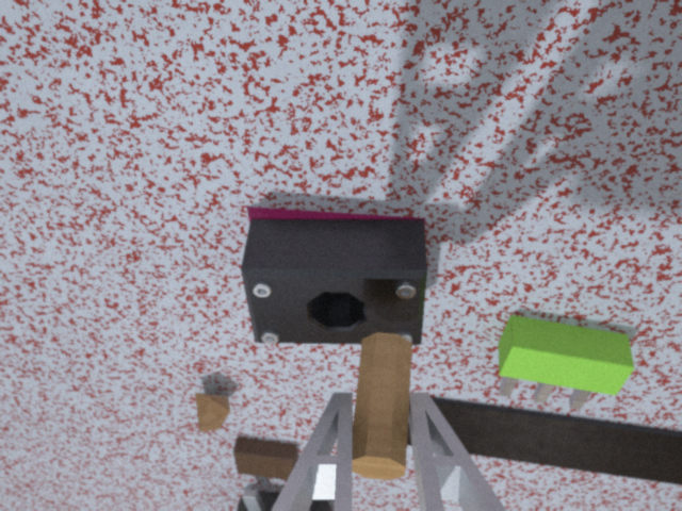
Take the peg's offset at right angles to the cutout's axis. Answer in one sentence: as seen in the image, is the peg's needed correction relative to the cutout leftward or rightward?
Its needed correction is leftward.

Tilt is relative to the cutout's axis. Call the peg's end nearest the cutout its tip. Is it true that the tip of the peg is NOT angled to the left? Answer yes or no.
yes

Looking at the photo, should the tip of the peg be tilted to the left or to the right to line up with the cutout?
To the left.

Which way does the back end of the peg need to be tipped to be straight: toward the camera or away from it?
The back end needs to be tipped toward the camera.

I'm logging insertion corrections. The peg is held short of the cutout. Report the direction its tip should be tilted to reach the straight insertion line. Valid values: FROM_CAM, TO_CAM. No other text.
FROM_CAM
